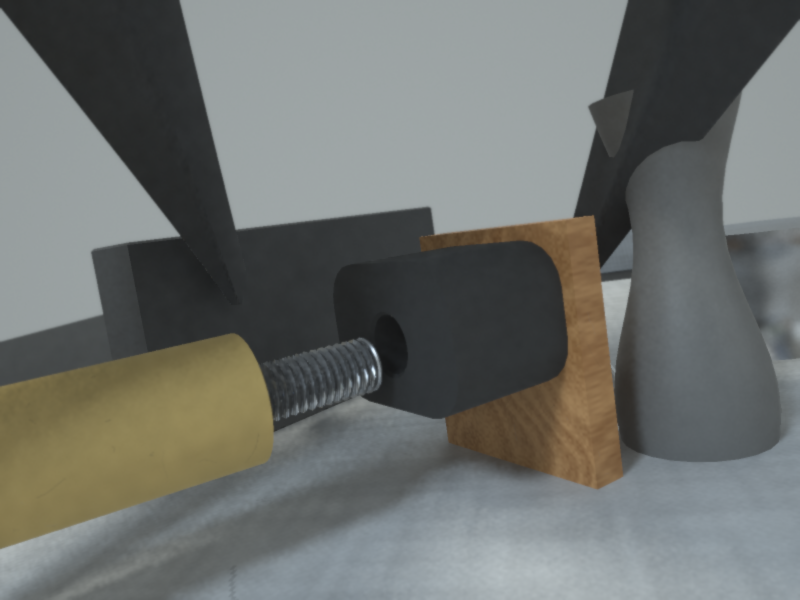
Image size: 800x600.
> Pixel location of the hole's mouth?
(388, 345)

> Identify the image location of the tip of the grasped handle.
(368, 364)

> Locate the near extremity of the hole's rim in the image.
(403, 340)

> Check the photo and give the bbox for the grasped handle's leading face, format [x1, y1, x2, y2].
[354, 337, 383, 390]

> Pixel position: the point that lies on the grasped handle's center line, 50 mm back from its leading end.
(59, 450)

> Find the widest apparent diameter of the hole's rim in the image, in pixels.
61 px

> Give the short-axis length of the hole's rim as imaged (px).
31 px

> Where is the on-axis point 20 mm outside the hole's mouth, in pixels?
(283, 372)

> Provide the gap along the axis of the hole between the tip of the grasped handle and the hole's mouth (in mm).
2.5 mm

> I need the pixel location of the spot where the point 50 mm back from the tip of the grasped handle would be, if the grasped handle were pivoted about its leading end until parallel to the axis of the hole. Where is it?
(59, 450)

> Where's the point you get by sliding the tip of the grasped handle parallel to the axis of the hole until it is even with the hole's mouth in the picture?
(380, 360)

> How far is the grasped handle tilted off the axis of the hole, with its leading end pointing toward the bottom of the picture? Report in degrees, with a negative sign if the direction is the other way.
0

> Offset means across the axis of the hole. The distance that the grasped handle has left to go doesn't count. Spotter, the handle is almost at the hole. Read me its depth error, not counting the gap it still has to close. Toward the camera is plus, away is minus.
-4.1 mm

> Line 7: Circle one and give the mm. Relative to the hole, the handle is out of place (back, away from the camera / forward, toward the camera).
Back, away from the camera, 4.1 mm

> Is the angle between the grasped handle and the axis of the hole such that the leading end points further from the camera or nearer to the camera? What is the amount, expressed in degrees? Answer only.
0°

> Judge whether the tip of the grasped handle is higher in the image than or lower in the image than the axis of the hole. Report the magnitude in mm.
lower, 2.3 mm

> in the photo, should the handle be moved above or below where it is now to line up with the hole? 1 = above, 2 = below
1
